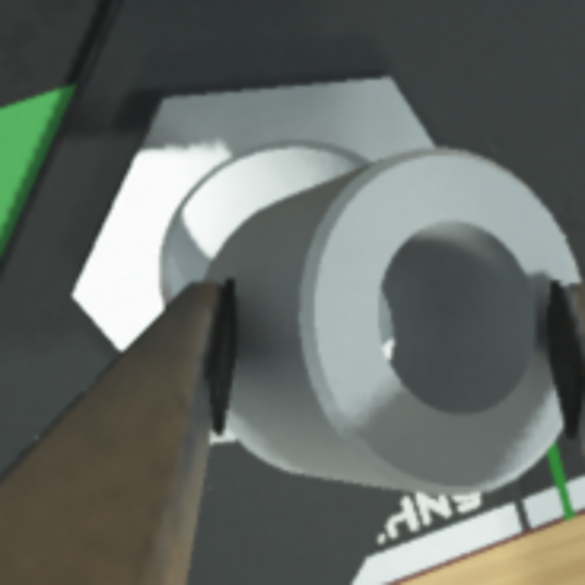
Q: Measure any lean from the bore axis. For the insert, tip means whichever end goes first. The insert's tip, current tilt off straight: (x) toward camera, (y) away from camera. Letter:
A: y
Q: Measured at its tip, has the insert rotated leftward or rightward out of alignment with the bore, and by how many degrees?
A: Leftward, 27°
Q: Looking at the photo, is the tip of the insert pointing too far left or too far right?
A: It's pointing too far left.
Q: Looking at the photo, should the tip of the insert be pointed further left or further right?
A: It should be pointed further right.
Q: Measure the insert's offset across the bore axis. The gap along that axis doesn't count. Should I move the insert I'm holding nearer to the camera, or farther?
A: I should move it farther.
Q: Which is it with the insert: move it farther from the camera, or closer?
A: Move it farther from the camera, 6.5 mm.
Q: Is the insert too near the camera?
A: Yes
